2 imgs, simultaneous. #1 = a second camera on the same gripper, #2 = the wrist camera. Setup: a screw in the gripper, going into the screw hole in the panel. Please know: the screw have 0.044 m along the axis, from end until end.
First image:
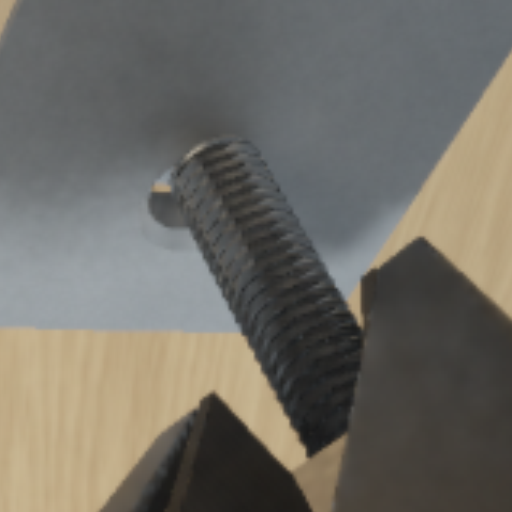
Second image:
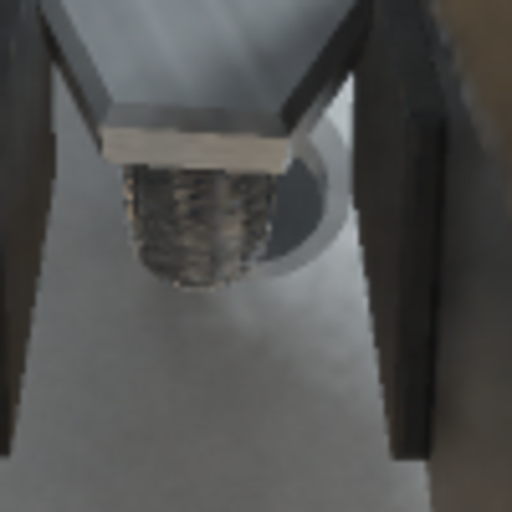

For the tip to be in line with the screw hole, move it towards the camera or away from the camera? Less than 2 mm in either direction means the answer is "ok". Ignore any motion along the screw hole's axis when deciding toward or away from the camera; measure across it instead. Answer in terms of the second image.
away
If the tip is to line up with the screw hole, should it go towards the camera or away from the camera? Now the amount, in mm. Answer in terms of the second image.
away, 3.4 mm
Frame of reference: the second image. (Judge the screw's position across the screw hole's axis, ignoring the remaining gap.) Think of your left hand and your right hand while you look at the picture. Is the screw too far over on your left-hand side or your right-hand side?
It's too far over on the left-hand side.
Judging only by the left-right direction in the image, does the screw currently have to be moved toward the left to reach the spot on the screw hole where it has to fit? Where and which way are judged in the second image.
No
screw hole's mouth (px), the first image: (205, 202)
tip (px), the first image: (213, 169)
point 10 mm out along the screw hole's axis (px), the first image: (241, 271)
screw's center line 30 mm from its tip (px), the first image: (339, 399)
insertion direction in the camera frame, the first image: [-0.44, -0.58, 0.69]
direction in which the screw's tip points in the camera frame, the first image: [-0.44, -0.58, 0.69]
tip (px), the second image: (197, 223)
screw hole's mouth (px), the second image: (248, 180)
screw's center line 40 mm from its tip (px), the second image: (203, 8)
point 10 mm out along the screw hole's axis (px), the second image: (252, 134)
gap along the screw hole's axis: 0.2 mm
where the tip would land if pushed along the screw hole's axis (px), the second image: (197, 224)
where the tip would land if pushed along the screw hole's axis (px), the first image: (213, 168)
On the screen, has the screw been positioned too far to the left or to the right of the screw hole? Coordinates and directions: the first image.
It has been positioned too far to the right.
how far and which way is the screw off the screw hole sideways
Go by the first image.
2.3 mm right
